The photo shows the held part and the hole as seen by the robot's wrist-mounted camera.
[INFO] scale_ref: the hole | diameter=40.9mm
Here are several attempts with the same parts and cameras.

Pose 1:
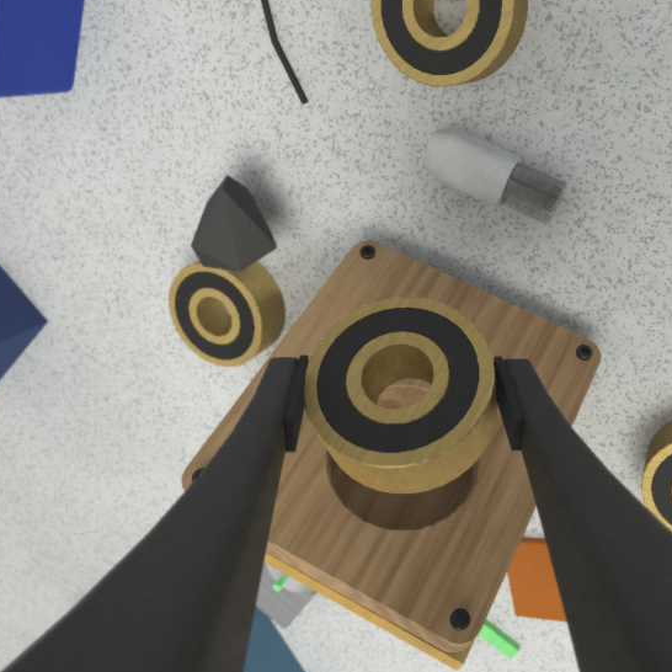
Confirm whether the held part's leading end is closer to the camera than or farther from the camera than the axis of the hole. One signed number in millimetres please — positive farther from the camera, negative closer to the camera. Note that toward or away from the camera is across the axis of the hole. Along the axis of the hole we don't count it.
-2.3
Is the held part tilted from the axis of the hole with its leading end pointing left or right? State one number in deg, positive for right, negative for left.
11
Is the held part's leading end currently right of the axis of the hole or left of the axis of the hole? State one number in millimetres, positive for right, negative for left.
0.3
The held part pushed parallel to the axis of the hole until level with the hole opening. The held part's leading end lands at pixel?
x=403, y=462

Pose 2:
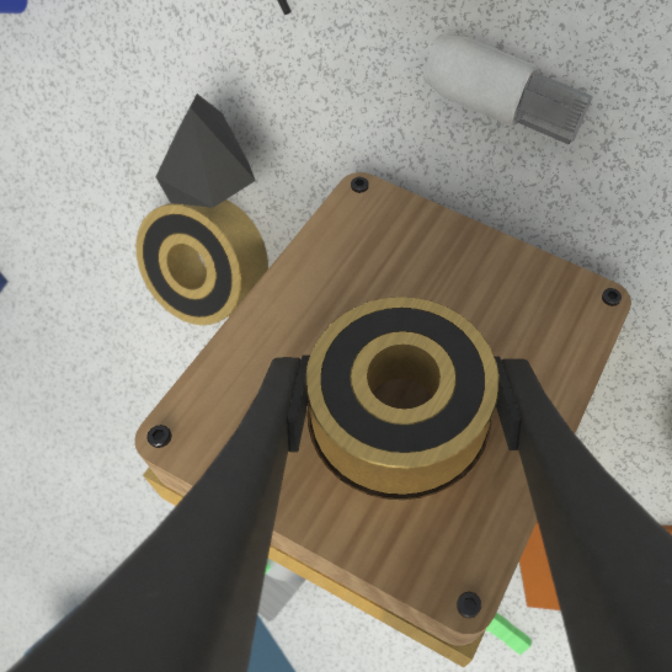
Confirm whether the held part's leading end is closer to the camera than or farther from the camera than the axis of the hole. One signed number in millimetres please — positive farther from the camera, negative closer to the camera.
0.1
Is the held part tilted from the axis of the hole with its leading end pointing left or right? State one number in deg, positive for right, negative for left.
0
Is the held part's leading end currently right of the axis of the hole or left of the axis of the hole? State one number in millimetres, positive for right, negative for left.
0.1
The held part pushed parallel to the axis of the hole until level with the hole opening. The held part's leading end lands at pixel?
x=401, y=409

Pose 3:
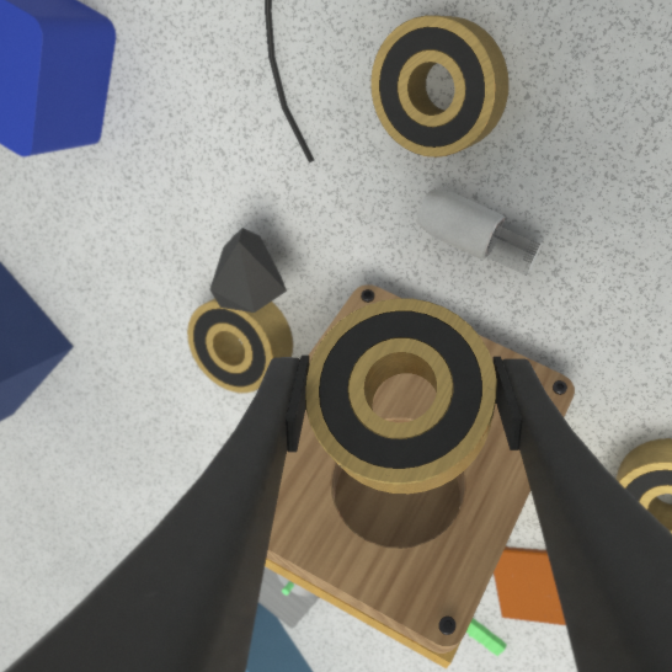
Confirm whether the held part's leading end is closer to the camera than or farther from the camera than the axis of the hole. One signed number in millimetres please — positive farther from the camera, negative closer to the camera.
-3.5
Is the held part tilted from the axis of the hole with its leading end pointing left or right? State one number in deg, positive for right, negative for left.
5
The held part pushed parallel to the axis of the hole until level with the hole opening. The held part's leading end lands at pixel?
x=398, y=490

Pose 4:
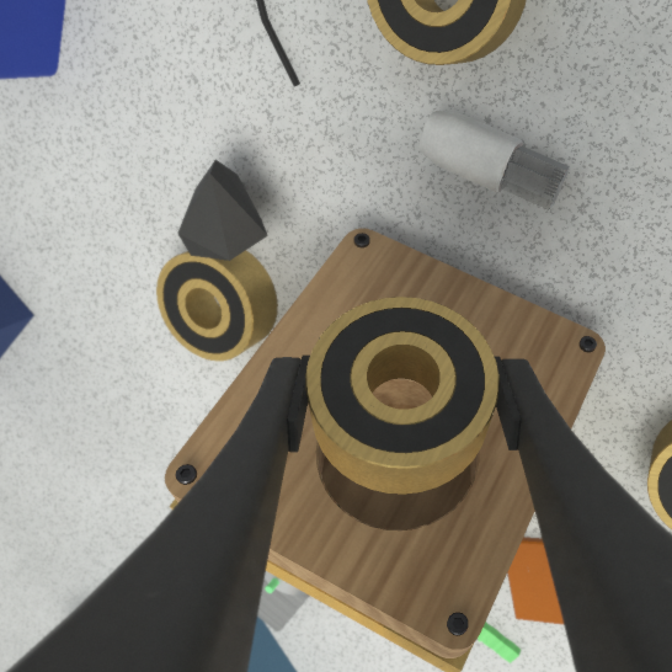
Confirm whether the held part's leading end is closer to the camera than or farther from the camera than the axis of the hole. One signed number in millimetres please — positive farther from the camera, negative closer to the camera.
0.0
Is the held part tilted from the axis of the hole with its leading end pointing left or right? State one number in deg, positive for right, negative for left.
0
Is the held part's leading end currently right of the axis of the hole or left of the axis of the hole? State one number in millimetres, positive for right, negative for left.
0.0
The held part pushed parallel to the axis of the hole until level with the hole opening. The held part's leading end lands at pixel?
x=398, y=449

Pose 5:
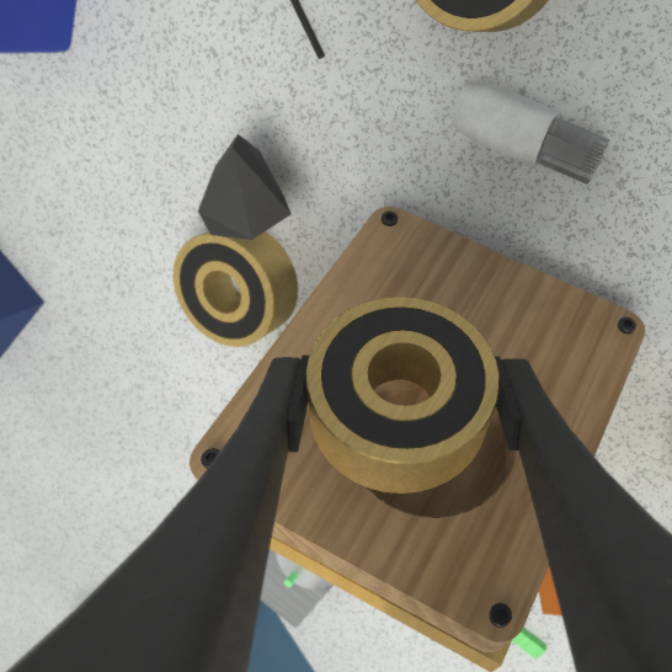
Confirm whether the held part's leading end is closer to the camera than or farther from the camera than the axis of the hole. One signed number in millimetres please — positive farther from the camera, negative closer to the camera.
-1.3
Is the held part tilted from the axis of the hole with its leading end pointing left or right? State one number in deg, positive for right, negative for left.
-1
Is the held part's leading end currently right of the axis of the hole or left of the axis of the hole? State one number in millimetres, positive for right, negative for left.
-8.4
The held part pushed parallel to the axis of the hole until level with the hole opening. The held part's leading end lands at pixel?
x=398, y=434

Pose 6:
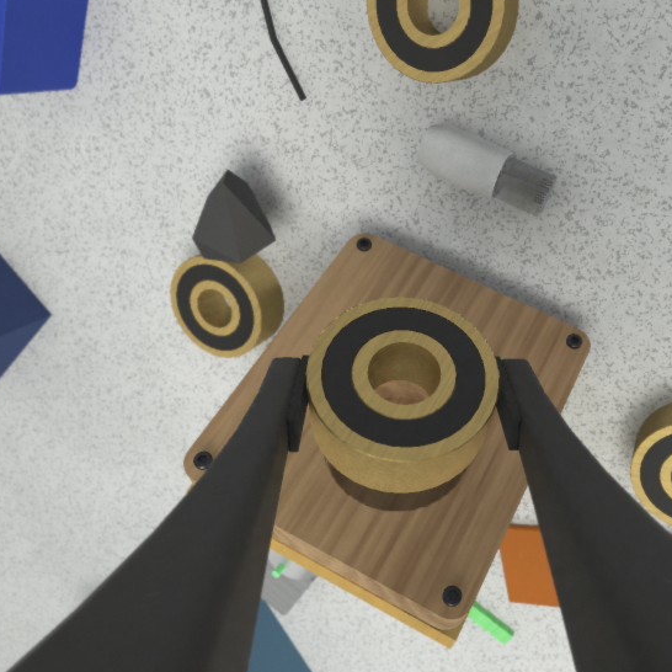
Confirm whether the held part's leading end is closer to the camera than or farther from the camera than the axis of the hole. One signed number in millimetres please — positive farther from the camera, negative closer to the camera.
-8.8
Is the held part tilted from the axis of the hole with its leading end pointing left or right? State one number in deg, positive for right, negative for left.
-1
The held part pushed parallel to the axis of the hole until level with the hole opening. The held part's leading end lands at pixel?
x=396, y=468

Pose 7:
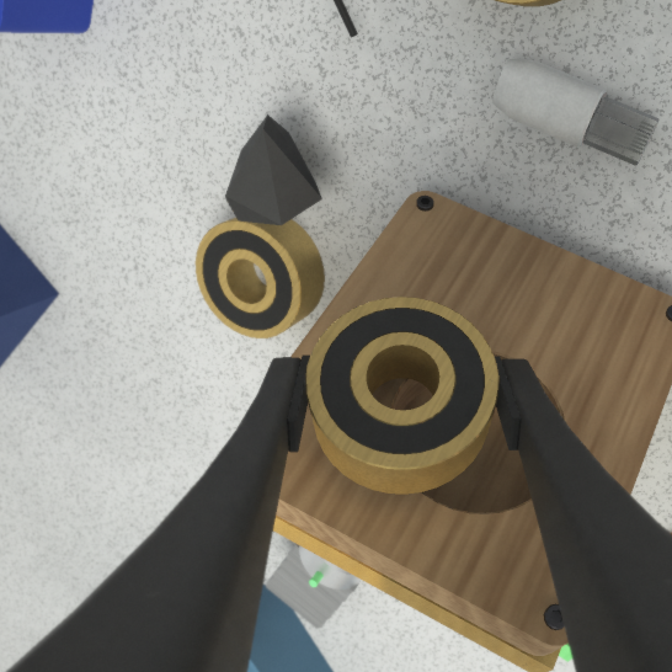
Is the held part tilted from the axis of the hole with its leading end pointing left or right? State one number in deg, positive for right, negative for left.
1
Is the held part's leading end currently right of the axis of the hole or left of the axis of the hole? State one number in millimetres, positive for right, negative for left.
-17.9
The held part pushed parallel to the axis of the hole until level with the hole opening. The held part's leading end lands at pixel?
x=401, y=417

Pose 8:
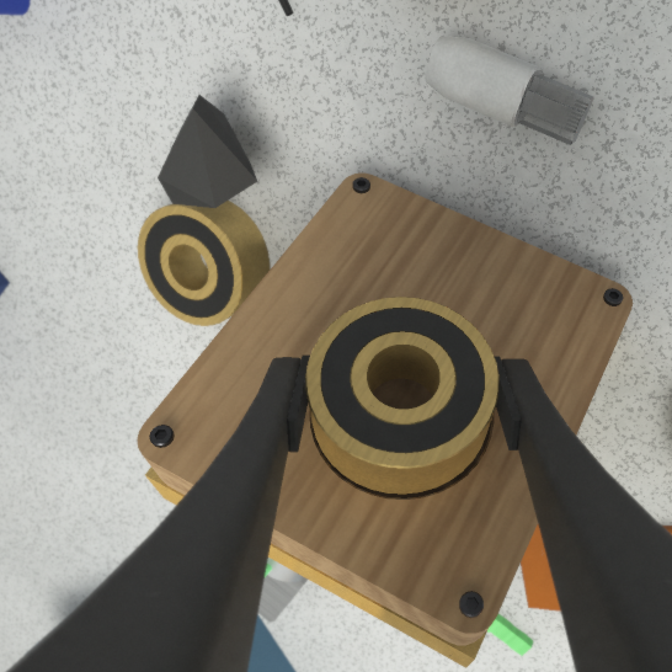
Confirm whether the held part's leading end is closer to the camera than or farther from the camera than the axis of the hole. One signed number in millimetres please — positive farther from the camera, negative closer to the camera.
0.0
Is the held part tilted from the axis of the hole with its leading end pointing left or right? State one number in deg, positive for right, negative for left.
0
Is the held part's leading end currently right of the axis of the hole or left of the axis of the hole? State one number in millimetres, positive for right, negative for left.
-0.3
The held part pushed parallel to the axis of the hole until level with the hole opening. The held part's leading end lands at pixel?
x=401, y=410
